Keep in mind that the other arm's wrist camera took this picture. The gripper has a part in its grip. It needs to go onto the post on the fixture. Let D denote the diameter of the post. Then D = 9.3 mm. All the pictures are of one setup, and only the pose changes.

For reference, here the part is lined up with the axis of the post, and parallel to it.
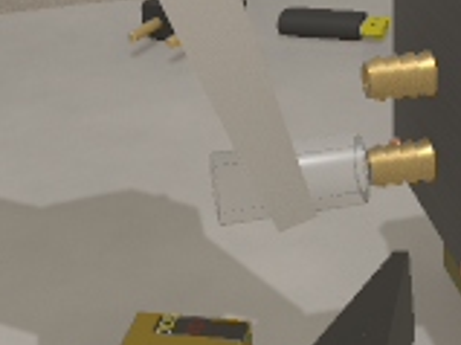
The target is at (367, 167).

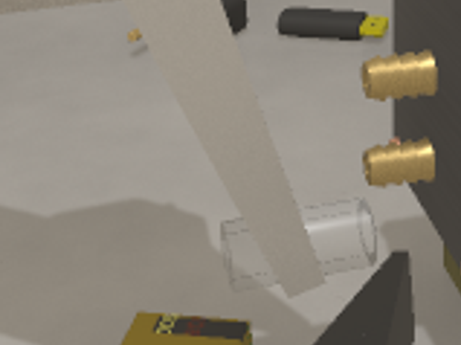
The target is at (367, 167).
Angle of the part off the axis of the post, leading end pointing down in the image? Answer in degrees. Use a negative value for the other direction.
-1.4
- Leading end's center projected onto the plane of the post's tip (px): (369, 231)

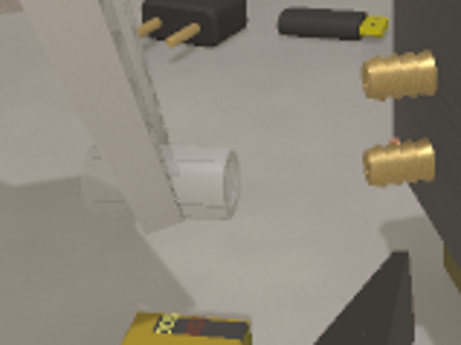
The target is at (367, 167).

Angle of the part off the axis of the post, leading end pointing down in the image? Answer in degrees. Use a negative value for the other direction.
10.0
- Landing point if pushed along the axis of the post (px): (362, 165)

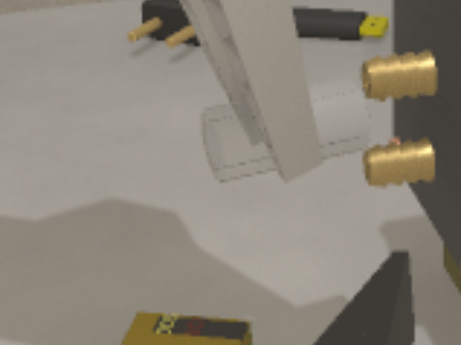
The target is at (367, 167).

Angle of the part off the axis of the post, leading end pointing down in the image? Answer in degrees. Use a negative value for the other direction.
-4.5
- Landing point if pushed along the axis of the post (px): (362, 114)
